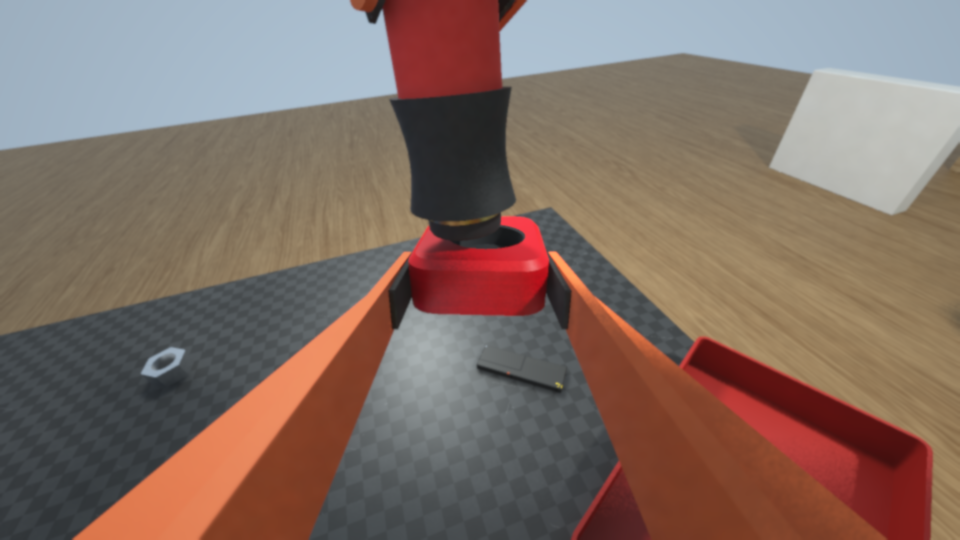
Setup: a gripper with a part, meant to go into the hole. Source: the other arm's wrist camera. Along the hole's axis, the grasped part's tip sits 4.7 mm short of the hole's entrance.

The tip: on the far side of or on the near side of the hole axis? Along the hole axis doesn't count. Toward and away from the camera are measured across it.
Near side
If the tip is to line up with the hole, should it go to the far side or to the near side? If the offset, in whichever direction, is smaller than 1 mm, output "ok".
Far side
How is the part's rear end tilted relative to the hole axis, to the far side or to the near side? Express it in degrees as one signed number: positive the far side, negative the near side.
-4.4
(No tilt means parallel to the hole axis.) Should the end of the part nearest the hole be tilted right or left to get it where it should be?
left
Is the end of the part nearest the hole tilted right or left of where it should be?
right
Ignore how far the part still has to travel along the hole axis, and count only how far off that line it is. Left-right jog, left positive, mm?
-6.5 mm
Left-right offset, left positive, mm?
6.5 mm
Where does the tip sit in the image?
(465, 226)
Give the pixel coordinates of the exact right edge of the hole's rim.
(523, 234)
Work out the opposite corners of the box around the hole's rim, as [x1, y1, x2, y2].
[449, 224, 523, 248]
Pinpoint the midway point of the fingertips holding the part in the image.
(424, 14)
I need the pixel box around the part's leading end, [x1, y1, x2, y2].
[431, 214, 499, 240]
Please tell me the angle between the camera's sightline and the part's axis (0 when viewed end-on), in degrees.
68.2°
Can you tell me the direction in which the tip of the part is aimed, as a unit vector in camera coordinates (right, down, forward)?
[0.09, 0.87, 0.48]
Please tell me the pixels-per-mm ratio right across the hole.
3.1
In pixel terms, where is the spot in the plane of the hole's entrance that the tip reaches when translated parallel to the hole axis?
(466, 241)
